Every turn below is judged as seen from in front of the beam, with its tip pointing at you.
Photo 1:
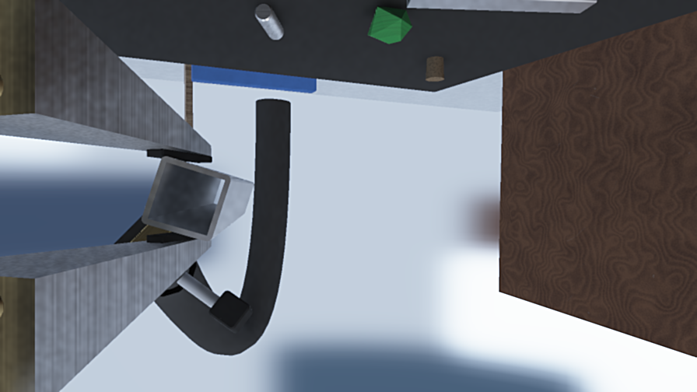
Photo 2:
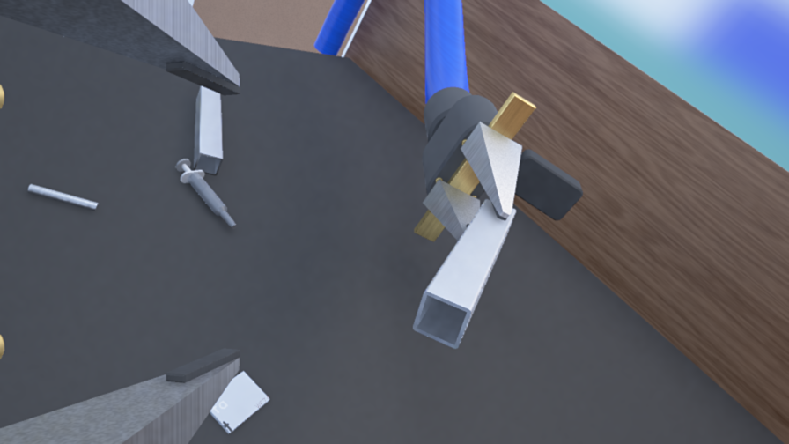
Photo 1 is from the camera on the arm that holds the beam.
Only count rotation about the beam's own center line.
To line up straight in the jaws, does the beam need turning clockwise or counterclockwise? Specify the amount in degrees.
18° clockwise
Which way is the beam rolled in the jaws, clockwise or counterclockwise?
counterclockwise
